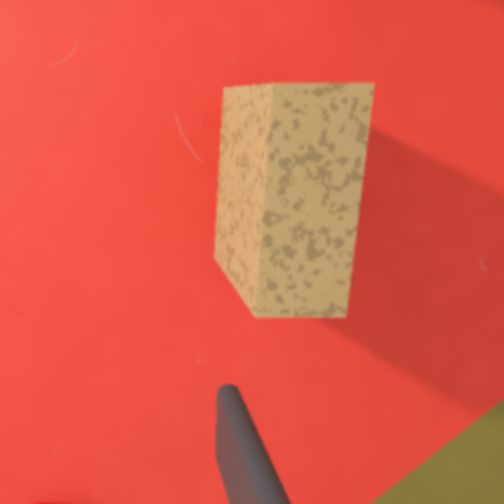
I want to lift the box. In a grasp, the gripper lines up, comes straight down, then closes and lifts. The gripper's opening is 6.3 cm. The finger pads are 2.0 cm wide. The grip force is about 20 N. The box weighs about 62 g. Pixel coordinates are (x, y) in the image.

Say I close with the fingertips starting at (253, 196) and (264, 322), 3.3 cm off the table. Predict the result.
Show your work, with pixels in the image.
Way in: a finger hits the box at (307, 214).
Answer: A finger hits the box on the way in.
